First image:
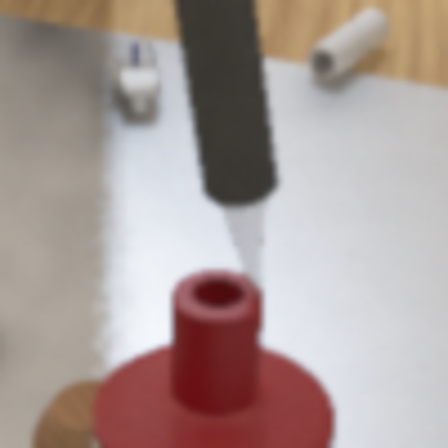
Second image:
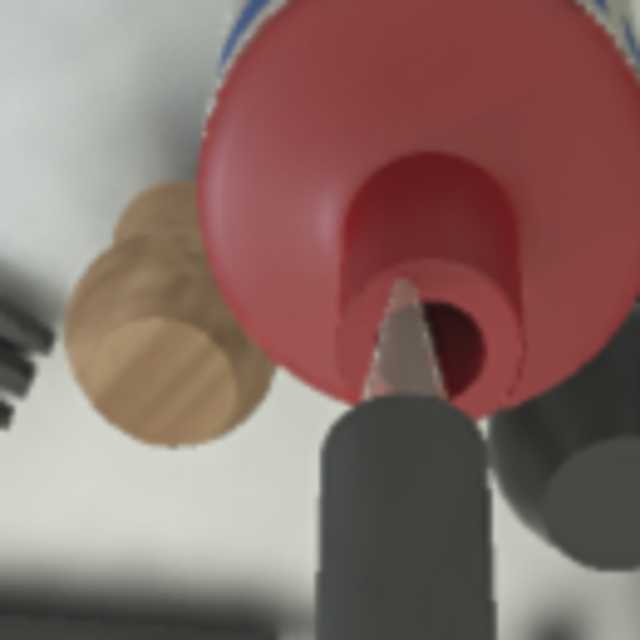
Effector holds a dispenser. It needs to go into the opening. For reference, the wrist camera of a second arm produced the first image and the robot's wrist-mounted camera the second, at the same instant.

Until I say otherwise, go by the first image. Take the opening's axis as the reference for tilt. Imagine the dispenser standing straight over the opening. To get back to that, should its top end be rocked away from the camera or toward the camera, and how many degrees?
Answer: Toward the camera, 2 degrees.
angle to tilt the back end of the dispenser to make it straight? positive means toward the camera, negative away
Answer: +2°
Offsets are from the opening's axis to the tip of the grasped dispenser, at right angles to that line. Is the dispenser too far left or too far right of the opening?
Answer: right
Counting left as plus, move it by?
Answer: 6.6 mm
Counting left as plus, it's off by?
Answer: -6.6 mm
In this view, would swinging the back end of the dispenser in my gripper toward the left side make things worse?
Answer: Yes
